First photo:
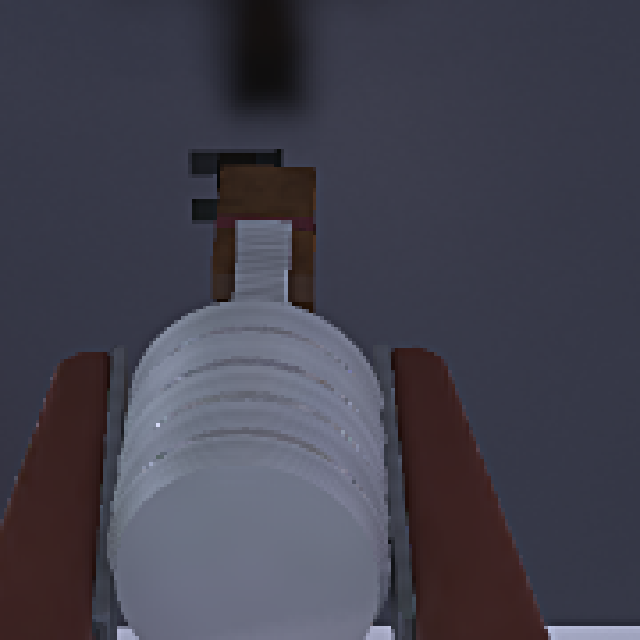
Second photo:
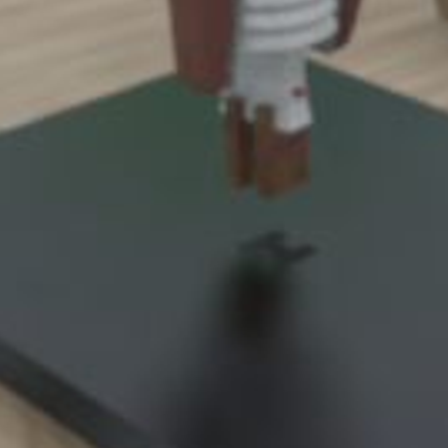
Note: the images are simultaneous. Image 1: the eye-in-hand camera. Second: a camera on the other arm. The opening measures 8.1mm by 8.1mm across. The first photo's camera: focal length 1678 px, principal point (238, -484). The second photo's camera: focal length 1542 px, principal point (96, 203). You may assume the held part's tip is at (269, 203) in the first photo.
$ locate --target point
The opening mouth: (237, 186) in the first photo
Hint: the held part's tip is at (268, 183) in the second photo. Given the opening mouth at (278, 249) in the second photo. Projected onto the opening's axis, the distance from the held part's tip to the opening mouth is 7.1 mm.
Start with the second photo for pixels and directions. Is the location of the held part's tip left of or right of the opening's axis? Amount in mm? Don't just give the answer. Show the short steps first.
Tip at (268, 183), opening at (278, 249)
Gap along the axis ≈ 7.1 mm
Pushed straight in, it lands at (264, 229)
Its miss has a component of 14.8 px left
Scale that way ≈ 7.4 px/mm
Offset = 14.8 / 7.4 = 2.0 mm
So: 2.0 mm left

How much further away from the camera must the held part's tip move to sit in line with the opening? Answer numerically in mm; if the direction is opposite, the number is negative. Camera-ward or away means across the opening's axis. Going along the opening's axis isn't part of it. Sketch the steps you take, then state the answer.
The second photo: tip at (268, 183), opening at (278, 249)
The first photo: tip at (269, 203), opening at (237, 186)
Let g be the gap along the axis, d the offset away from the second photo's camera, and s the offset to the right in the second photo
s ≈ -2.0 mm
In the second photo it looks 8.8 mm out along the axis: 0.88 g + 0.48 d = 8.8
In the first photo it looks 1.3 mm out along the axis: 0.69 g - 0.48 d + 0.54 s = 1.3
Solving: g = 7.1 mm, d = 5.3 mm
So: -5.3

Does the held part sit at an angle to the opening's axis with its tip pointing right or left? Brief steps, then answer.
Tip at (268, 183)
20 mm back along its center line: (262, 43)
If it were straight, that would be at (278, 45)
The difference has a component of 16.7 px left
At about 7.74 px/mm, that's 16.7 / 7.74 = 2.2 mm
Its tail end leans asin(2.2 / 20) = 6° that way, so its tip points right
So: right

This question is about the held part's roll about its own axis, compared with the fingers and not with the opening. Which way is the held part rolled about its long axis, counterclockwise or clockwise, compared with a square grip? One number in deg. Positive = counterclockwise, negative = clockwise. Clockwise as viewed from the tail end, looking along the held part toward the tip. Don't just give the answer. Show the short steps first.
Across its tip, its midline runs from (247, 176) to (289, 190)
Square in the fingers, that would run from (247, 176) to (289, 190)
So it's rolled about 0°
So: 0
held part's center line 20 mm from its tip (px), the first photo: (257, 391)
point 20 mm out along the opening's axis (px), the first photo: (234, 379)
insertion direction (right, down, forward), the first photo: [0.01, -0.37, 0.93]
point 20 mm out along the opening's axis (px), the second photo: (288, 113)
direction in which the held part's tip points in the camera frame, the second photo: [0.09, 0.90, 0.42]
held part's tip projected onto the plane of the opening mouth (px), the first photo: (268, 142)

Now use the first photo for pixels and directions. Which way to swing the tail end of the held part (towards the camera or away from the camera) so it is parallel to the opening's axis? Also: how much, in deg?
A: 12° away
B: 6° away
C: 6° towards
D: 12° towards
B

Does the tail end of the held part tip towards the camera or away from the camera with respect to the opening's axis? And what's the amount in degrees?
6° towards
